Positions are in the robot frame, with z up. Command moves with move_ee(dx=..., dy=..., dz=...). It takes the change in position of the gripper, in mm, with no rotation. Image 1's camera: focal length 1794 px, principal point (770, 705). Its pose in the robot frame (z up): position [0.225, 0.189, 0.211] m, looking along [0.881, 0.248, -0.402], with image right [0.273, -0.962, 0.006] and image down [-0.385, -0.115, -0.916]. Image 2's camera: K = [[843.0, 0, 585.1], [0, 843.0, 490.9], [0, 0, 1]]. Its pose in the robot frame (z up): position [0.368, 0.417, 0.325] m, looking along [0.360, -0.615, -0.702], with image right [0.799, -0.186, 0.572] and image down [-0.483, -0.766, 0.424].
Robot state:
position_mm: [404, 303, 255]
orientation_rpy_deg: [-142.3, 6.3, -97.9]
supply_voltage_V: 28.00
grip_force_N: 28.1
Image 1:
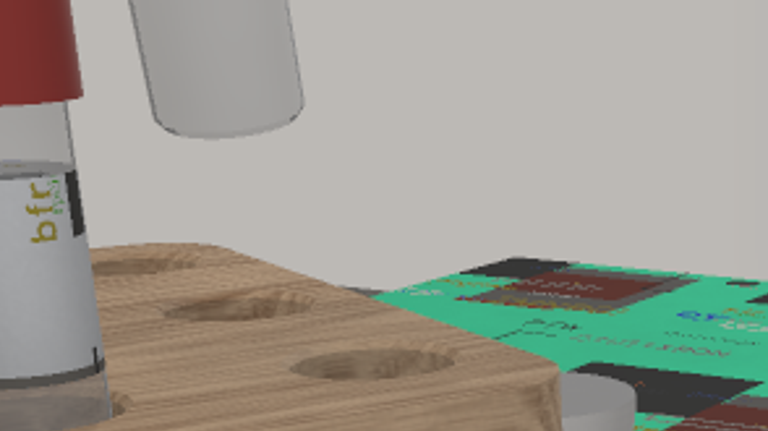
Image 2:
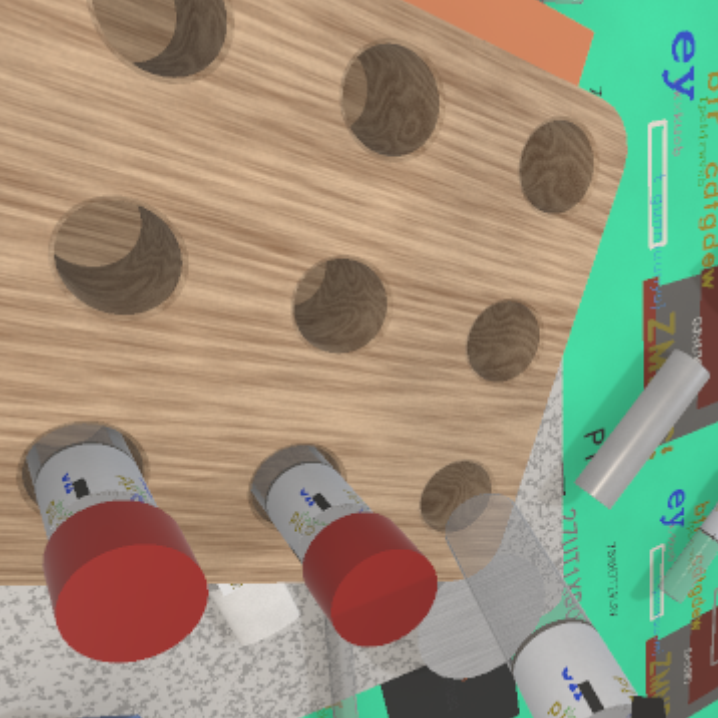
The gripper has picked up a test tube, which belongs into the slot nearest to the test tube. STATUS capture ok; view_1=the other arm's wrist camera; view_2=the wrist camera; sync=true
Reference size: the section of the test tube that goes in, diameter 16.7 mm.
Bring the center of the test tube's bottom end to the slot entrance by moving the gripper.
move_ee(dx=5, dy=-12, dz=-28)
